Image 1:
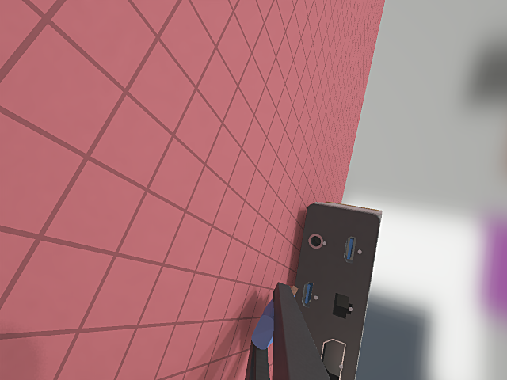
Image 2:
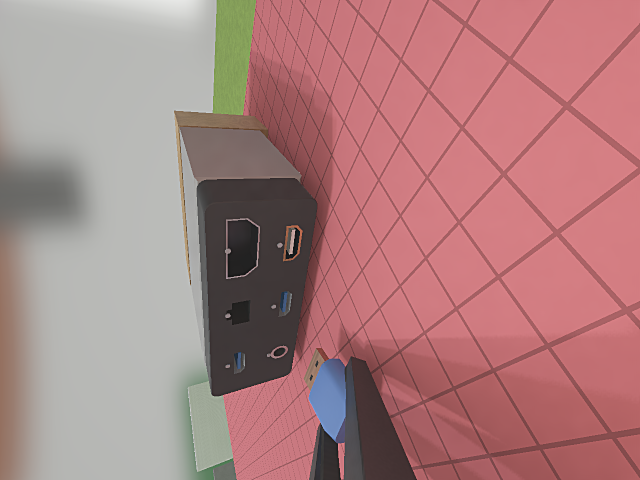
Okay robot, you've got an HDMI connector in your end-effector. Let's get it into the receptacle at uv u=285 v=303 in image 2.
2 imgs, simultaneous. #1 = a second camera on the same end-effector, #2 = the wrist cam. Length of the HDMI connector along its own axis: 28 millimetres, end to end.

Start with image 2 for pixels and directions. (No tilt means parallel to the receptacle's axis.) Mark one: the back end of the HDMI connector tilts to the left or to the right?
right
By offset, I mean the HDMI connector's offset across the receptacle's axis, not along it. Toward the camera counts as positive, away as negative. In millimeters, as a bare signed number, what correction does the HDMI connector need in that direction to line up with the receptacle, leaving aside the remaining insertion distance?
7.3
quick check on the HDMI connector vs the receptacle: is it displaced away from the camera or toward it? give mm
away from the camera, 7.3 mm
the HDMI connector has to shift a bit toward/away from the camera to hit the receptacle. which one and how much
toward, 7.3 mm
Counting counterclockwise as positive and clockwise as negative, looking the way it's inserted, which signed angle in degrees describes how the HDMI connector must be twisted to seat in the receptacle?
19°
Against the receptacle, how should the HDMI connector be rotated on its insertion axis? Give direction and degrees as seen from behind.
Anticlockwise 19°
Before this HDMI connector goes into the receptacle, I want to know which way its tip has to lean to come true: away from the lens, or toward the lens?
Toward the lens
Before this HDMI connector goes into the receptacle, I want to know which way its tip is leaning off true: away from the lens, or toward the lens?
Away from the lens
